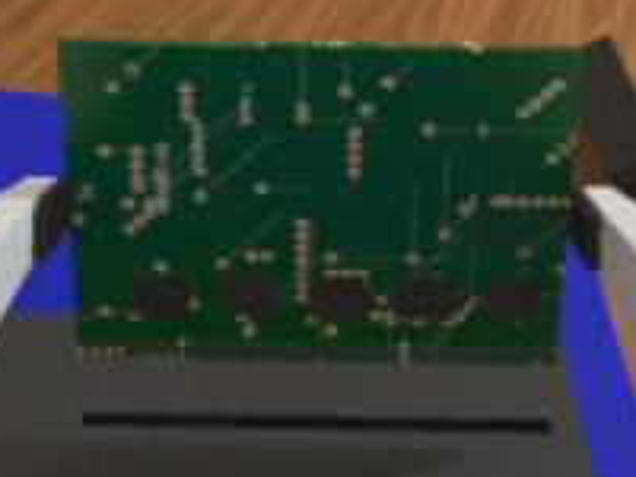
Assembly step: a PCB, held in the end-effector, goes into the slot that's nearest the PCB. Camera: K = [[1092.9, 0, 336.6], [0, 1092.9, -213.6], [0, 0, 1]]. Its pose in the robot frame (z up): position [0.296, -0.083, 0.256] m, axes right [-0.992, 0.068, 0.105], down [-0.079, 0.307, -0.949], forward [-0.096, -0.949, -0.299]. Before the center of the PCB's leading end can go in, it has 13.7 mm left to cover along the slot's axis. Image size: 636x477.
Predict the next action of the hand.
It's lined up and straight, so slide it straight in.
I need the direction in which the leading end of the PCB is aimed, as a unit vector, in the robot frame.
[-0.09, 0.01, -1.00]
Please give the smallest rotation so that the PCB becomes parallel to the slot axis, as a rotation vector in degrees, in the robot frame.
[0, 0, 0]
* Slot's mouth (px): x=314, y=421
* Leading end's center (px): x=316, y=359
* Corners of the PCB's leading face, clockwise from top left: x=90, y=351, x=543, y=359, x=544, y=367, x=88, y=359
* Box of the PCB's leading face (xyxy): [88, 351, 544, 367]
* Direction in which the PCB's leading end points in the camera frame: [-0.01, 0.95, 0.30]
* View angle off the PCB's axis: 45°
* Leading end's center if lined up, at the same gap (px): x=315, y=357
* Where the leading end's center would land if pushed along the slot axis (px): x=316, y=424
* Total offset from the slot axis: 0.5 mm
